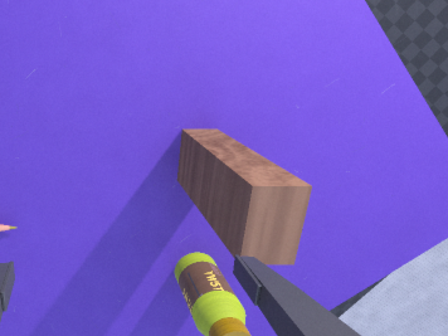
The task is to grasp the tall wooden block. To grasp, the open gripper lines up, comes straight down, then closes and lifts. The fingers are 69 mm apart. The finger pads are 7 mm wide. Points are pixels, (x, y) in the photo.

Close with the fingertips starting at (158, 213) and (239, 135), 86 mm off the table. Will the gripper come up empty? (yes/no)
yes
